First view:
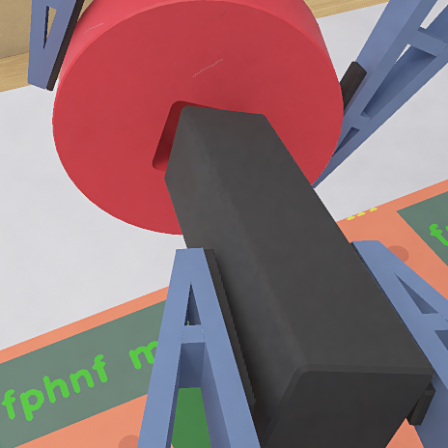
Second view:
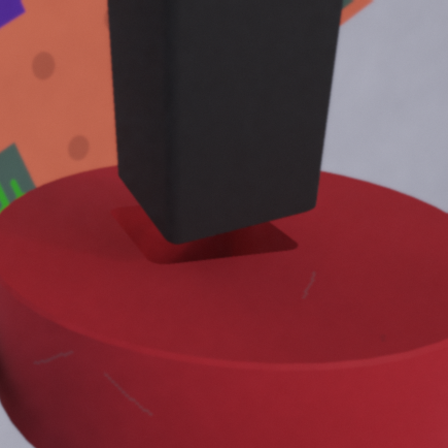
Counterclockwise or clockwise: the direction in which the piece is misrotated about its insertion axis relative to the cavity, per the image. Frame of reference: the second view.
counterclockwise

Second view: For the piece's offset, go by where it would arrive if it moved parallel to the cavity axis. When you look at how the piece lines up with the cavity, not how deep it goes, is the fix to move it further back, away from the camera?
Yes

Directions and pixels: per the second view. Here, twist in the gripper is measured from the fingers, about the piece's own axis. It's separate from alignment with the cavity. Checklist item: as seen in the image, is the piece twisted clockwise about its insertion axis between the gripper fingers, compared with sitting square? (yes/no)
Yes

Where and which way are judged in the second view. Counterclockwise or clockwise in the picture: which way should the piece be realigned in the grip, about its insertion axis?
counterclockwise

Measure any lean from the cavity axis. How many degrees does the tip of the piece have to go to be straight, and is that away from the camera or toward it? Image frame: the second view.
12°, toward the camera

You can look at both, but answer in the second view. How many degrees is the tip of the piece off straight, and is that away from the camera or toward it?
12°, away from the camera

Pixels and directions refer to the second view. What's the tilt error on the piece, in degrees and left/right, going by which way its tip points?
2° right

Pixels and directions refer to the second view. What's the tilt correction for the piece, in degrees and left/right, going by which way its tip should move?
2° left

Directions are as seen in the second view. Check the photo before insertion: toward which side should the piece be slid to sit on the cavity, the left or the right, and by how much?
The left, 1.1 mm

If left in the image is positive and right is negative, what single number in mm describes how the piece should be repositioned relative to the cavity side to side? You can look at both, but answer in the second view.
+1.1 mm

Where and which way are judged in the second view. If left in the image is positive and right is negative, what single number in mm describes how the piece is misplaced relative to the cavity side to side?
-1.1 mm
